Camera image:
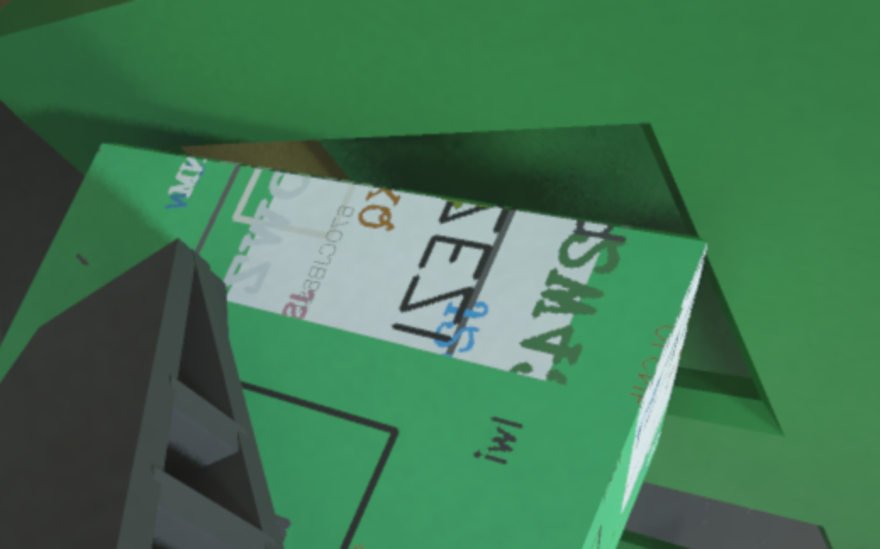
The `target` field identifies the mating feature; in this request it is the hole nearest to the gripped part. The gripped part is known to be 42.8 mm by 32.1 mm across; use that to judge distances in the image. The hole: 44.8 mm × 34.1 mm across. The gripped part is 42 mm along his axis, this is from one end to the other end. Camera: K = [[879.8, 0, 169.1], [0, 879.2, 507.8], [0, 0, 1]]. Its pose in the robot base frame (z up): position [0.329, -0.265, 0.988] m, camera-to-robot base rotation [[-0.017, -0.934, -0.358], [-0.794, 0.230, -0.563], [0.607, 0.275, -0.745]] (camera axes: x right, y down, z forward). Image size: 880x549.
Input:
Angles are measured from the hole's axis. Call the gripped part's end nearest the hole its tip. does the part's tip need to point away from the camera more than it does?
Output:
no

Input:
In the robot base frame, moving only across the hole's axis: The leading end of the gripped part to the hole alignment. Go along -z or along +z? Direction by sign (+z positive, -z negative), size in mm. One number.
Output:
-1.0

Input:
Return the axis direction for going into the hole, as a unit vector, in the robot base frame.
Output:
[0.80, -0.60, 0.00]

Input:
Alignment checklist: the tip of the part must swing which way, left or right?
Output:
right

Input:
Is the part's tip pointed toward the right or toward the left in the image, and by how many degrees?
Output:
Toward the left, 3°

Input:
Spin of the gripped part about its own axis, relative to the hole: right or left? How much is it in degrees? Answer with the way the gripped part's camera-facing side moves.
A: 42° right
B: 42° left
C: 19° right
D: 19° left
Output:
C

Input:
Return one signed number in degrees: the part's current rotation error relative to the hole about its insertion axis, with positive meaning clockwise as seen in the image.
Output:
19

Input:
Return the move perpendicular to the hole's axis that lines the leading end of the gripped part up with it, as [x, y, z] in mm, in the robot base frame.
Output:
[-2.3, -3.1, -1.0]

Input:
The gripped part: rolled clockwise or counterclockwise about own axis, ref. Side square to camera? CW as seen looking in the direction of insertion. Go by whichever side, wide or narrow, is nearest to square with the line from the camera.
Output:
counterclockwise

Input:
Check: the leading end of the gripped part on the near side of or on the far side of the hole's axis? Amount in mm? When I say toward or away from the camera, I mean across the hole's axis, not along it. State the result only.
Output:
3.5 mm to the near side

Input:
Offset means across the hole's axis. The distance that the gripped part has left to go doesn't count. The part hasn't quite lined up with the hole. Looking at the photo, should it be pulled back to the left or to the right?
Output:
It should be pulled back to the right.

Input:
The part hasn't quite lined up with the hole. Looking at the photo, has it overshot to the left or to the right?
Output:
It has overshot to the left.

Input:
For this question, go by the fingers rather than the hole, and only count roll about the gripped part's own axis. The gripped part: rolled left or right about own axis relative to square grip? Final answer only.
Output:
right
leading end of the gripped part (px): (396, 296)
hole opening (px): (426, 282)
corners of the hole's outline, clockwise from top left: (144, 163), (623, 148), (752, 421), (336, 345)
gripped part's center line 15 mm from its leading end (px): (323, 458)
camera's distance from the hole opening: 8.2 cm
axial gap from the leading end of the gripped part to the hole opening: 3.5 mm
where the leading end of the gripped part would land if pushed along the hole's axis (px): (415, 259)
